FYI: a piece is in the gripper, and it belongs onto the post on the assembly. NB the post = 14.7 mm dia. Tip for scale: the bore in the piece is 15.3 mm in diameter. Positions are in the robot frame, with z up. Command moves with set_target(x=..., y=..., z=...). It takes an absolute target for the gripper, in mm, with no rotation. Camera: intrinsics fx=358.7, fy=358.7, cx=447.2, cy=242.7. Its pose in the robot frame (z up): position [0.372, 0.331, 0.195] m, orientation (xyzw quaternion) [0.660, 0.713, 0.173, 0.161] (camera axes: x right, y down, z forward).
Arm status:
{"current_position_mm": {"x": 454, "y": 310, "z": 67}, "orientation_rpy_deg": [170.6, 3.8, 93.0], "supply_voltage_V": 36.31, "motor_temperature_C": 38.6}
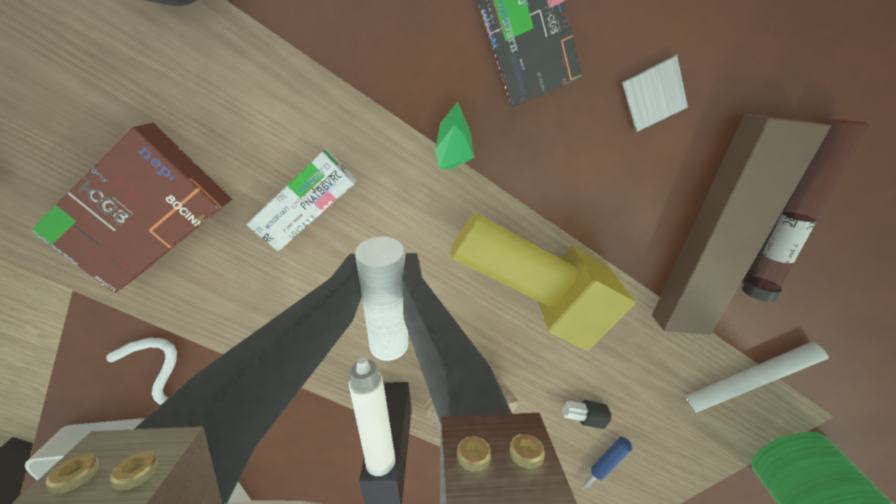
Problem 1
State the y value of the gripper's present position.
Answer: 310
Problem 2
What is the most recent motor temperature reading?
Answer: 38.6 C
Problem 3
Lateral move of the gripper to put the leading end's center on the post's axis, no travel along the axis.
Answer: set_target(x=456, y=294, z=62)
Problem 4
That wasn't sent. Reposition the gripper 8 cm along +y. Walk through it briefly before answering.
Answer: Now at {"x": 454, "y": 310, "z": 67}
Move by {"x": 0, "y": 80, "z": 0}
x: 454 + 0 = 454
y: 310 + 80 = 390
z: 67 + 0 = 67
Answer: set_target(x=454, y=390, z=67)
